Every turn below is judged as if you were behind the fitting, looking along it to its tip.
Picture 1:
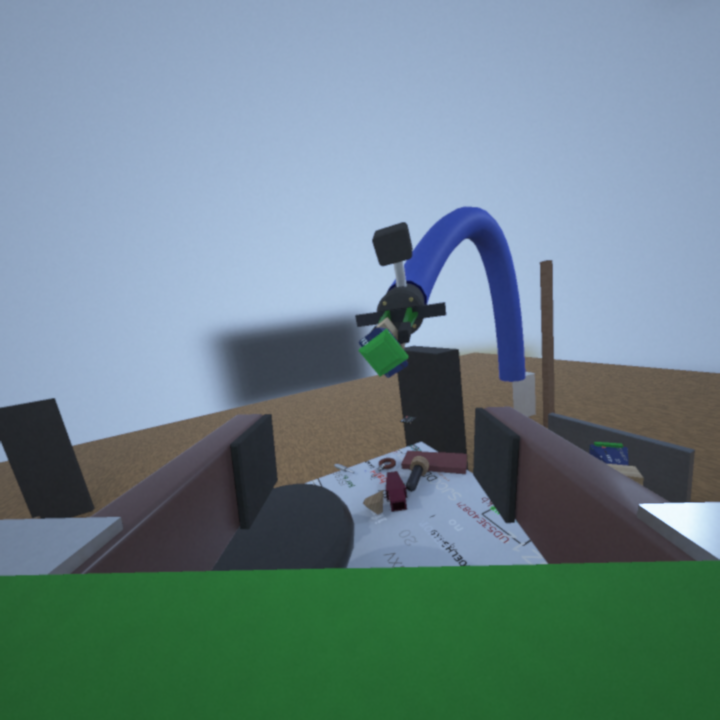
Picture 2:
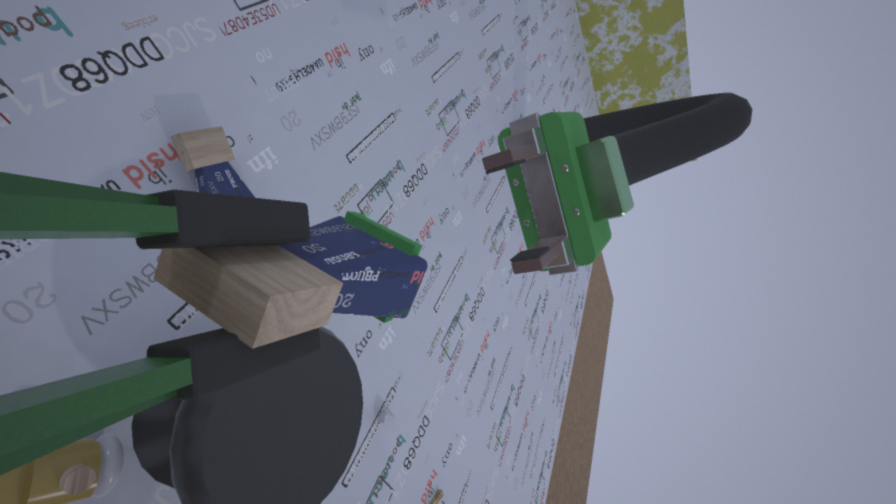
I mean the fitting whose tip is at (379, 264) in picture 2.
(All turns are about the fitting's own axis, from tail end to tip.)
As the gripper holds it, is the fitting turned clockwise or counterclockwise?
clockwise

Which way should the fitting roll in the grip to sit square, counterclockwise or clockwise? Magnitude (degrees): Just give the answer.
counterclockwise, 30°
